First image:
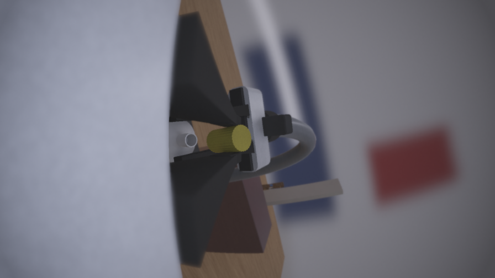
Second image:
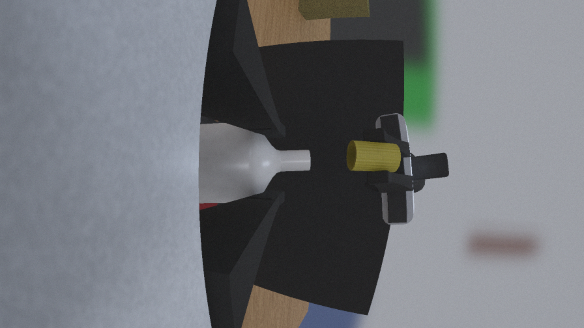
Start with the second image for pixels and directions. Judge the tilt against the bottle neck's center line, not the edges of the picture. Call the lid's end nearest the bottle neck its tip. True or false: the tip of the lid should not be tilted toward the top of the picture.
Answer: True
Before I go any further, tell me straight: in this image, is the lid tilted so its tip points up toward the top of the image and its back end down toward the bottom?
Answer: Yes
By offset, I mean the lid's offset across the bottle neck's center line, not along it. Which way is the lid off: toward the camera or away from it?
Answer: Toward the camera, 8 mm.
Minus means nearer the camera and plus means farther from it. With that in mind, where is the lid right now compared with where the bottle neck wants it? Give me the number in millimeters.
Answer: -8 mm
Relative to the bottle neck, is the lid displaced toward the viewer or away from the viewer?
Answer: Toward the viewer
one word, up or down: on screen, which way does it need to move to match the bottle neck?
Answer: down
